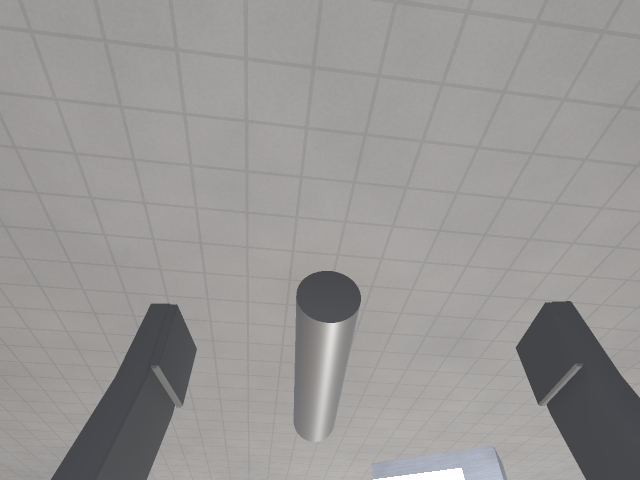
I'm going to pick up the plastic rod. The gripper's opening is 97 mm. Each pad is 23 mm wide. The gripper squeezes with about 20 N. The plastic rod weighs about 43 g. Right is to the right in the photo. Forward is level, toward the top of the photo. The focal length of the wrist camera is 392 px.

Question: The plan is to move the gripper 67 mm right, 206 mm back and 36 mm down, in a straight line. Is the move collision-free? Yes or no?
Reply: No

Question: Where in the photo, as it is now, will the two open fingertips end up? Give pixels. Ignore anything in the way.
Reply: [360, 442] and [495, 442]

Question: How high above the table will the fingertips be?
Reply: -2 mm
